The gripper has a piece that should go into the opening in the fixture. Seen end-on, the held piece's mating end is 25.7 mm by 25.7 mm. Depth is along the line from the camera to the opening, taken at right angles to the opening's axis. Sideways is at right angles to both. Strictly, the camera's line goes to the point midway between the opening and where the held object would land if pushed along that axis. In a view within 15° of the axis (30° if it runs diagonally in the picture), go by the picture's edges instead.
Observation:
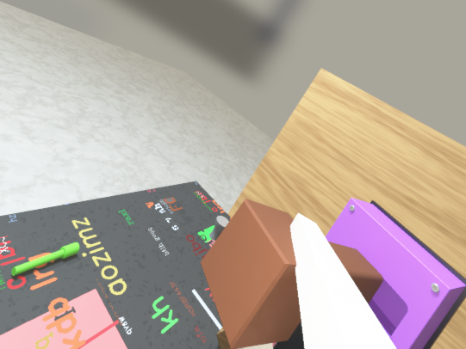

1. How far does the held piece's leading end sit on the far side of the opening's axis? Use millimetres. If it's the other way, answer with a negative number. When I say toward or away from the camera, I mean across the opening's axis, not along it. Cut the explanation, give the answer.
7.9
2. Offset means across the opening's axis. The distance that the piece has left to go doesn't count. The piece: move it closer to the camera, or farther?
Closer
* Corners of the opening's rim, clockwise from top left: [373, 267], [410, 307], [385, 343], [352, 299]
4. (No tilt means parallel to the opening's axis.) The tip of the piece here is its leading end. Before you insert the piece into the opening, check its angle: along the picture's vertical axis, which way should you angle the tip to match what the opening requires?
Up
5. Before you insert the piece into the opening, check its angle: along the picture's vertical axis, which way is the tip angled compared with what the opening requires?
Down
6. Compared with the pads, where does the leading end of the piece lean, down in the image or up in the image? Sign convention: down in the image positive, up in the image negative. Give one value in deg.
6
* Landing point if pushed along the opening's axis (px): [361, 277]
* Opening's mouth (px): [379, 303]
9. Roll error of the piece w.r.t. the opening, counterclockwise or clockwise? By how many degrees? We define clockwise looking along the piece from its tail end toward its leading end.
Counterclockwise, 2°
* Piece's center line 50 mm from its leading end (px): [322, 273]
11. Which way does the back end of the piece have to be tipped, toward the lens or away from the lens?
Away from the lens
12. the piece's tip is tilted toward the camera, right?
no
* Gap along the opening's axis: 3.1 mm
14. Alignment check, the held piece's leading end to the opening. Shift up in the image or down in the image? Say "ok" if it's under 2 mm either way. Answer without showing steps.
Down
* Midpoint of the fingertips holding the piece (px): [279, 261]
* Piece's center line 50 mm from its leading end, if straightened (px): [317, 280]
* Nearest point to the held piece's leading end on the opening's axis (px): [377, 303]
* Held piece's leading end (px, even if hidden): [358, 277]
